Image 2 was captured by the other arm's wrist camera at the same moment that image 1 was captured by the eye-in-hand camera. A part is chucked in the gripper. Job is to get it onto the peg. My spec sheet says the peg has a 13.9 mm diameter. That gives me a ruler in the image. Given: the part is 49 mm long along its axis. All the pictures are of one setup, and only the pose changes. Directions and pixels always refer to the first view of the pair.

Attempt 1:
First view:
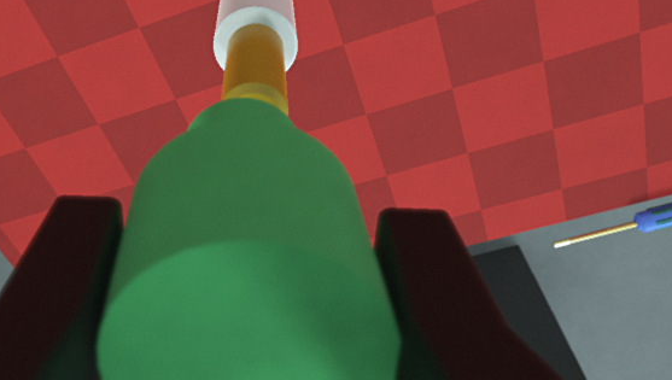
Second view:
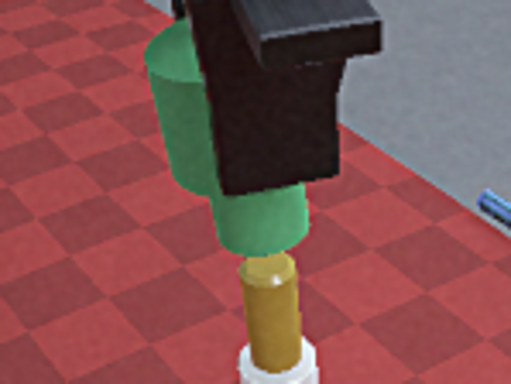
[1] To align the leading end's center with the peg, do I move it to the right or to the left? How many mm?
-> 2 mm right

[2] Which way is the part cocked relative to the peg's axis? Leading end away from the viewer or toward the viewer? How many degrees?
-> 3 degrees away

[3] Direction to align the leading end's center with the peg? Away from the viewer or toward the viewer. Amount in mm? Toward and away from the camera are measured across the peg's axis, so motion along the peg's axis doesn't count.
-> 0 mm

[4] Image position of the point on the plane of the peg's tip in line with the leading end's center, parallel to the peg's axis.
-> (243,115)

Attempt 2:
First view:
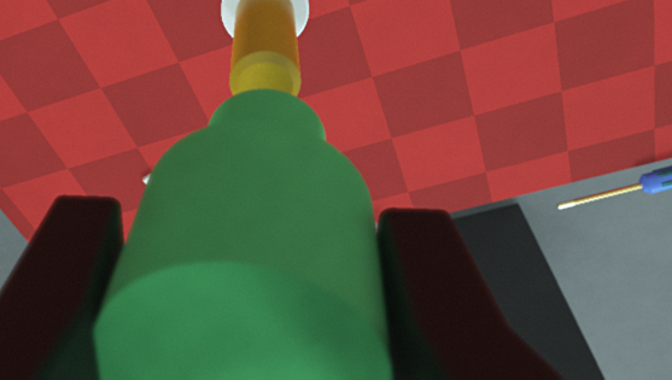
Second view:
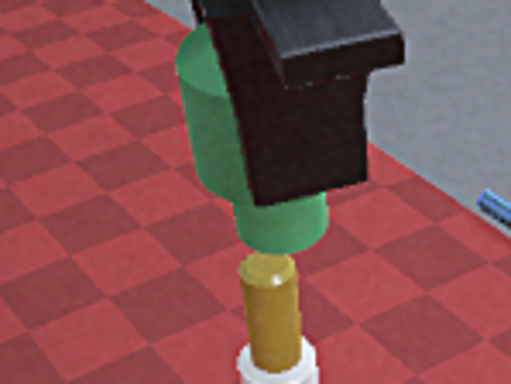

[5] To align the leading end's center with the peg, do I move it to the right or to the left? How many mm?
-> 0 mm

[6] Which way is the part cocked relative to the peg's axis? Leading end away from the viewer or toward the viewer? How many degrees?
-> 2 degrees away

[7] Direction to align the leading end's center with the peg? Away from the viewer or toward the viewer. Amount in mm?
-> 5 mm toward

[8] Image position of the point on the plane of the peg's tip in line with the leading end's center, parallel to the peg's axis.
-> (265,106)

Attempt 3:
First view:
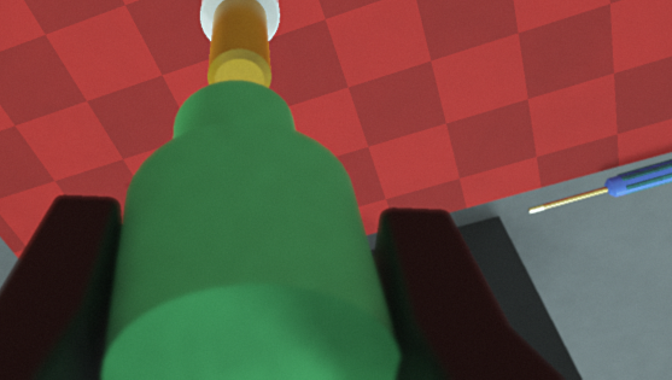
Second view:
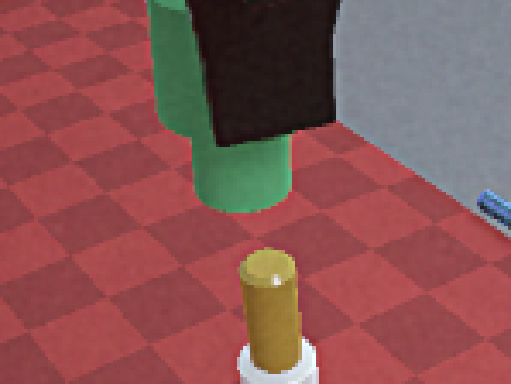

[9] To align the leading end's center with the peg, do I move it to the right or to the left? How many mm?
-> 1 mm right

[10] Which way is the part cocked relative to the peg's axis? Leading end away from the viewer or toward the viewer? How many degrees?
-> 4 degrees toward

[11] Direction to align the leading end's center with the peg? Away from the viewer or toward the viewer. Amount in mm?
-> 4 mm away

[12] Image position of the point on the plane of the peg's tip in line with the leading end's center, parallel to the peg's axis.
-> (235,65)
